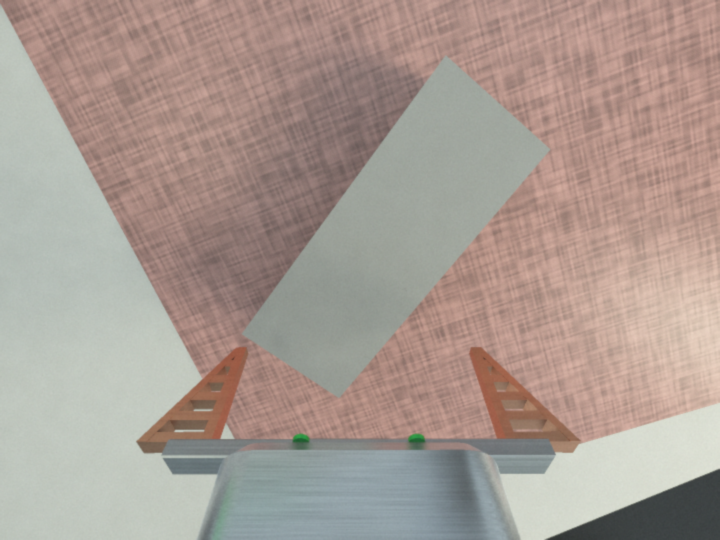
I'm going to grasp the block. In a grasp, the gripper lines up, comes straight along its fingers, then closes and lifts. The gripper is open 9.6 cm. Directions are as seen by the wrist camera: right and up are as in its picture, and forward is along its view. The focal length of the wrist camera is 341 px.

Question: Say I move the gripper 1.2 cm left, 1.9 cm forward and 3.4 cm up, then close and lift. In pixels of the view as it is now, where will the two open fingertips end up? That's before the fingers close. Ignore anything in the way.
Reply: [235, 272] and [432, 272]

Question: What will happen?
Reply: A finger hits the block on the way in.

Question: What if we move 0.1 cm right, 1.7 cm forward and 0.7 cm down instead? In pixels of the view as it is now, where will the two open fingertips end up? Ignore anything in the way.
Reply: [261, 356] and [459, 356]
